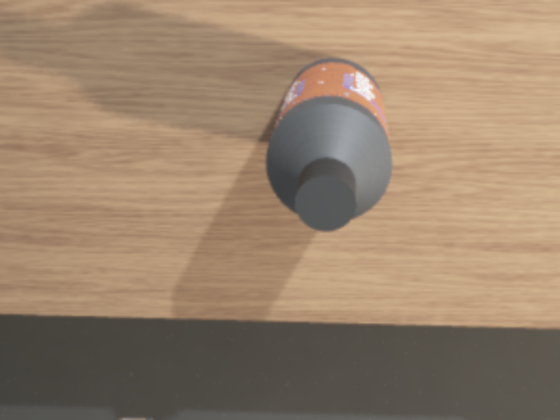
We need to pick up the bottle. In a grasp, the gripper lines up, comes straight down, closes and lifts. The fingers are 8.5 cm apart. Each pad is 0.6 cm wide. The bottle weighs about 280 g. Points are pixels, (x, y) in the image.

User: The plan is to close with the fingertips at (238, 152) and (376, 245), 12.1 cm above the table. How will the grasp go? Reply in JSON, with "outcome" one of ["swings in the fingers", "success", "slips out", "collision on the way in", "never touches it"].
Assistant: {"outcome": "slips out"}
